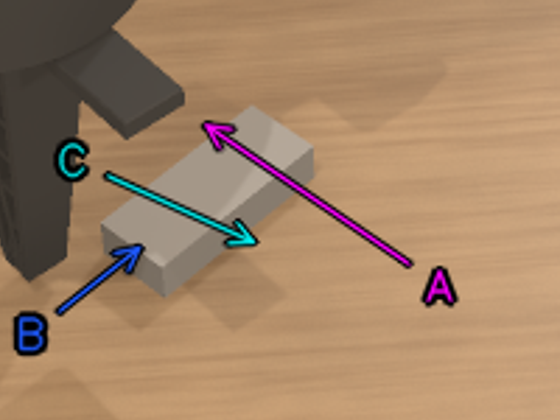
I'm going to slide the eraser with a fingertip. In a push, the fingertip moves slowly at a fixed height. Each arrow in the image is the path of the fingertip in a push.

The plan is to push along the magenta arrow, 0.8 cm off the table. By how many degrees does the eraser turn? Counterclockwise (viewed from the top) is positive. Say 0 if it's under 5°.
54
